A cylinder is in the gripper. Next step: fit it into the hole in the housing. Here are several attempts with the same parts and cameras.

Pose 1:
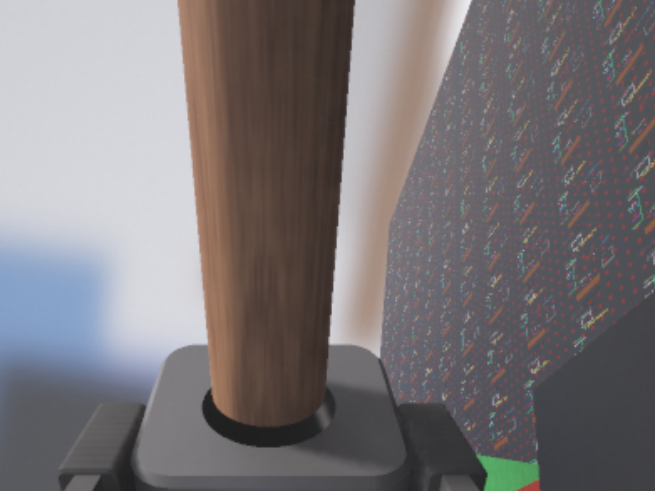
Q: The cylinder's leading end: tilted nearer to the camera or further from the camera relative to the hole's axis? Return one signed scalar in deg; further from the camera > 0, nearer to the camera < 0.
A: 0

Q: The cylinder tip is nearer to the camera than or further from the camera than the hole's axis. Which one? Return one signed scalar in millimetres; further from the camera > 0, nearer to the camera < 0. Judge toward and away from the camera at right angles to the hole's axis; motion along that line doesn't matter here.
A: 0.0
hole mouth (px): (268, 402)
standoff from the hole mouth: 2.5 mm

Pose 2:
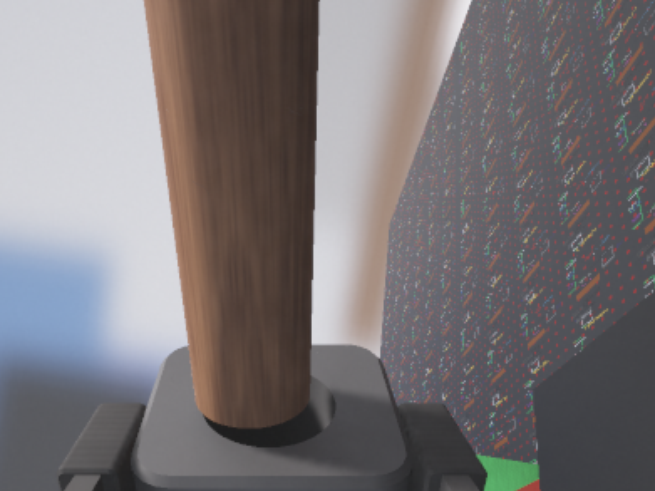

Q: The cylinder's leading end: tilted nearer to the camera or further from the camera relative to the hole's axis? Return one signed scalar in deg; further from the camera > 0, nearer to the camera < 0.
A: -2

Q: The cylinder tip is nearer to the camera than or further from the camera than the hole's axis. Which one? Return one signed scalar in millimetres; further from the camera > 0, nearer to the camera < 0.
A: -1.3
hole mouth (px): (268, 402)
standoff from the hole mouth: 2.9 mm

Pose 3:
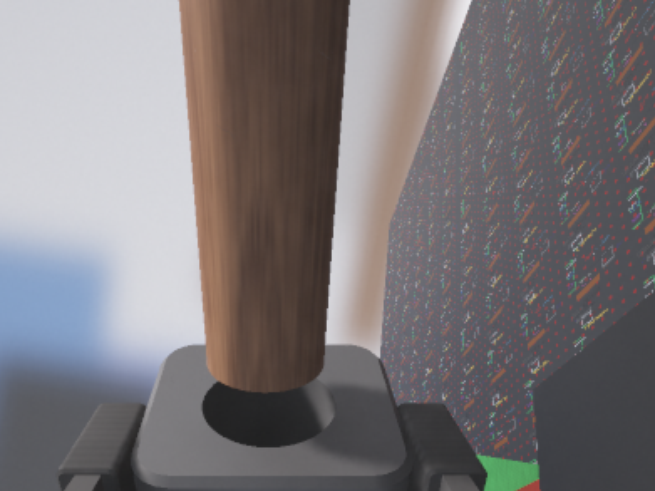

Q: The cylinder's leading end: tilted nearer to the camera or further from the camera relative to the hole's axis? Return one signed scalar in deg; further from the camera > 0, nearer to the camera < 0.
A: -2

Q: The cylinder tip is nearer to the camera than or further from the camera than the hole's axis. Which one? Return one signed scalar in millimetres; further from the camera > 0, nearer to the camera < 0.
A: 0.6
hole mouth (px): (268, 402)
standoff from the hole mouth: 8.0 mm
